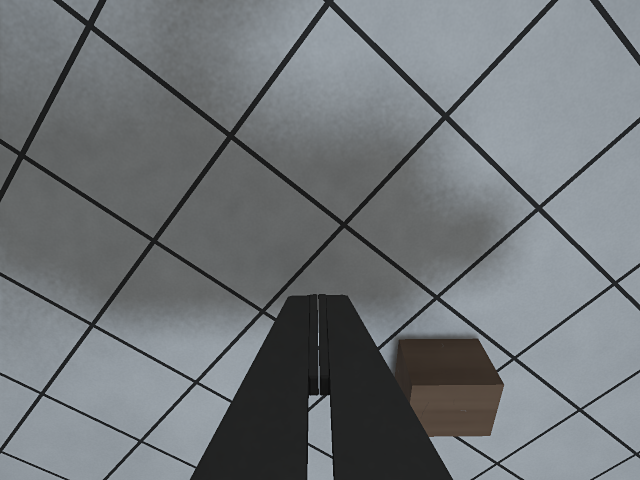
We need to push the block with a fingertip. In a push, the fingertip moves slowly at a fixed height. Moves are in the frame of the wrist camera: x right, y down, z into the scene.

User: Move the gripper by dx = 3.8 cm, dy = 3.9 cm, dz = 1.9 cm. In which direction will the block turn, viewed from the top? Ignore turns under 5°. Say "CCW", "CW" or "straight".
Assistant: CCW
